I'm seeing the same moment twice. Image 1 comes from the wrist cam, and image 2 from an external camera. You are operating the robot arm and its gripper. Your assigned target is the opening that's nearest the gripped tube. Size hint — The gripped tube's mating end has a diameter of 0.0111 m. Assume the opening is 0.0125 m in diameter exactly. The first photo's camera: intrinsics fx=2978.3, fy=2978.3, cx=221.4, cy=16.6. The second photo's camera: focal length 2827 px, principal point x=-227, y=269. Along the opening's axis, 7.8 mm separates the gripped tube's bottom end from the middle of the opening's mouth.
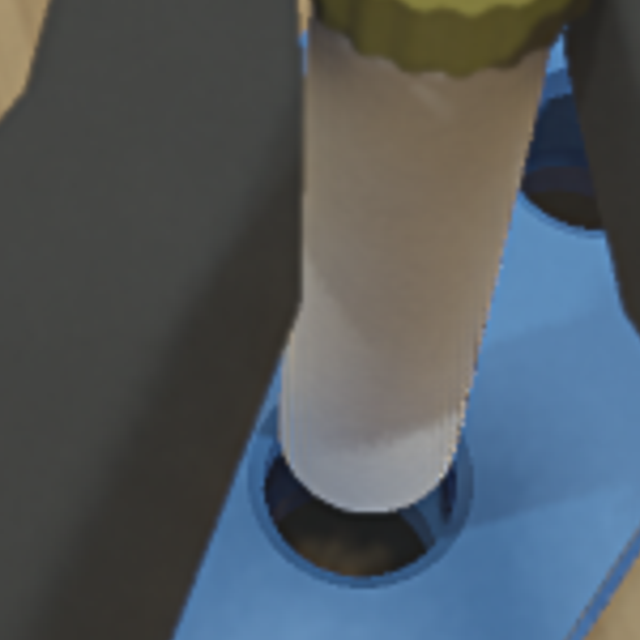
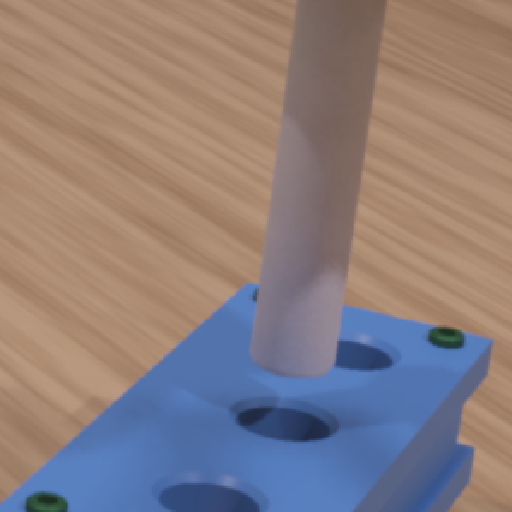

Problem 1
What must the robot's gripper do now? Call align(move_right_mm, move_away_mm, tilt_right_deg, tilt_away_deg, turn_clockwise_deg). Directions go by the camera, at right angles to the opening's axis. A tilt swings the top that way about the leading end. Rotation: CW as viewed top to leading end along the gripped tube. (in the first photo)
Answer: align(0.0, -0.4, 0, 0, 0)
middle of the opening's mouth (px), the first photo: x=360, y=477
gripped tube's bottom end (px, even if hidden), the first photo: x=367, y=431
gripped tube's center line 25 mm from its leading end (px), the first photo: x=391, y=278
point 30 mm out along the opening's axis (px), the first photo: x=387, y=305
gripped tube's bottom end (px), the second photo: x=291, y=363
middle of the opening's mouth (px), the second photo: x=284, y=418
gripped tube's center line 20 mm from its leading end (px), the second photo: x=311, y=221
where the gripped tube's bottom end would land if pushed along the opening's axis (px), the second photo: x=283, y=417
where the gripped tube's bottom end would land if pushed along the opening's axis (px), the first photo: x=361, y=471
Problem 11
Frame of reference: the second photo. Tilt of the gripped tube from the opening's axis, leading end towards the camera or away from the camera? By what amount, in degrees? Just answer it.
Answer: 0°
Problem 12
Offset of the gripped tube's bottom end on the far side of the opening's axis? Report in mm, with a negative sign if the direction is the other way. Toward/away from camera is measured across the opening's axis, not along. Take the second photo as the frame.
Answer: 0.4
